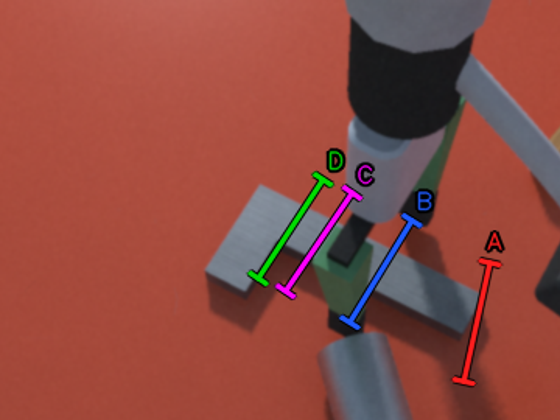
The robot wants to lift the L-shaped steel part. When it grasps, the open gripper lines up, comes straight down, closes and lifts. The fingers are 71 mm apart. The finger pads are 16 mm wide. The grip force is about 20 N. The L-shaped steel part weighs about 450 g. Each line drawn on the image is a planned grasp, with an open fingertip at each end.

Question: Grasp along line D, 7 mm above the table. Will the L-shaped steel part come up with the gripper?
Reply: No
